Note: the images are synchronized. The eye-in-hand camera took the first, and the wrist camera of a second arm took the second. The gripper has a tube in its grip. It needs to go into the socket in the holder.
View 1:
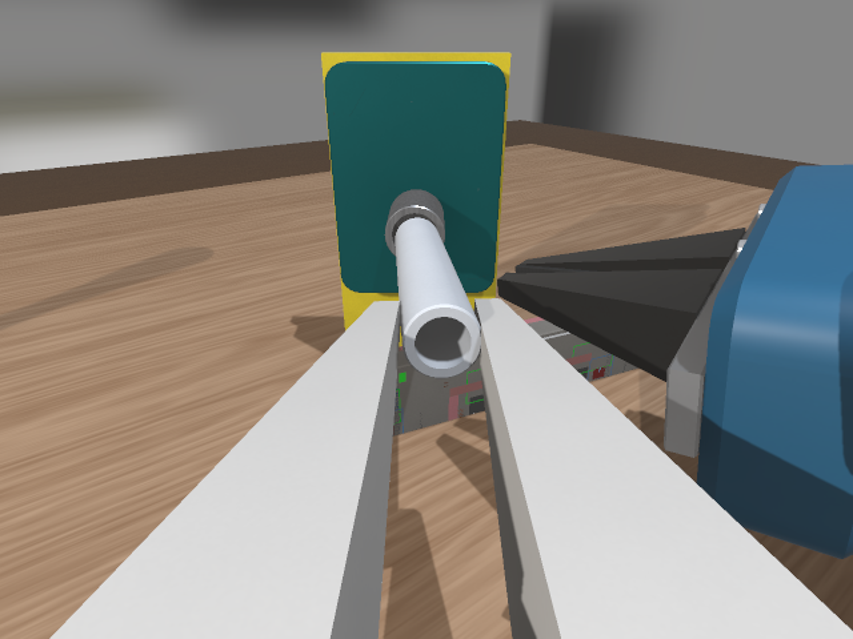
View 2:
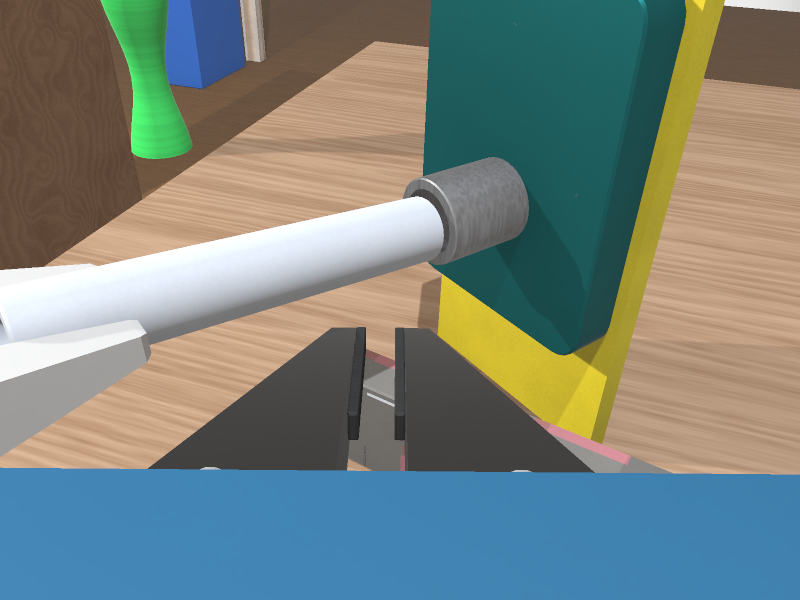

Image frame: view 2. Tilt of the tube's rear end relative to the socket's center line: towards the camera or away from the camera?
Towards
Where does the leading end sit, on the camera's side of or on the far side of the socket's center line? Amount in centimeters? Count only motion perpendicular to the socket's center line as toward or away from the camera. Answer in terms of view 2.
Camera's side, 0.04 cm
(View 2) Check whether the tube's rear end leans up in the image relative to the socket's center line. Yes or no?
Yes
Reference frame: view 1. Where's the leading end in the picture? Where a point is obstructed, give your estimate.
x=417, y=239
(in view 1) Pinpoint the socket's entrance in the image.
x=414, y=235
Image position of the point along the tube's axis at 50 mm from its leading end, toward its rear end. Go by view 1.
x=426, y=275
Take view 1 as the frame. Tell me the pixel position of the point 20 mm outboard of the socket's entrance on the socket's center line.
x=413, y=253
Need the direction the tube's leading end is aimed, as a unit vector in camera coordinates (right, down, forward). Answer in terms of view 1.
[-0.08, -0.35, 0.93]
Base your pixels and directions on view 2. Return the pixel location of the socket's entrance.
x=427, y=222
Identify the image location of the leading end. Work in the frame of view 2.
x=420, y=229
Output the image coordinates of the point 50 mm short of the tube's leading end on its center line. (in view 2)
x=256, y=271
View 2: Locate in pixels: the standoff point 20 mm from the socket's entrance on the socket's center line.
x=366, y=242
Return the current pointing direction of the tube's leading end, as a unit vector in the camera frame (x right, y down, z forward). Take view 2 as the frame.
[0.75, -0.26, 0.61]
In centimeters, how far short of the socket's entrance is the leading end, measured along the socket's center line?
0.31 cm
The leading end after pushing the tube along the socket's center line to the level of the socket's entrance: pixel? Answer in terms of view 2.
x=429, y=226
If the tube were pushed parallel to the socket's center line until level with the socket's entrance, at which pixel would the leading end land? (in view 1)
x=417, y=237
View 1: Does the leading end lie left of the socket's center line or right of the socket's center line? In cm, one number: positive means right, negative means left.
0.10
